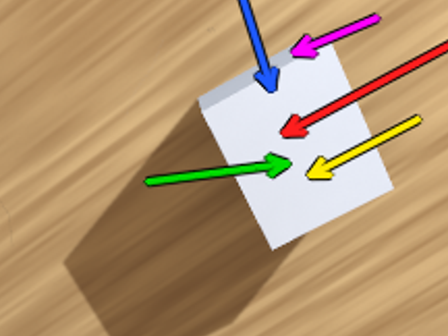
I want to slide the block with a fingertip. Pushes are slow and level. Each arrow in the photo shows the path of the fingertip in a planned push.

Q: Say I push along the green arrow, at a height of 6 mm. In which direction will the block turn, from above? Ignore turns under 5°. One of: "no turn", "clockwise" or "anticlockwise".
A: anticlockwise
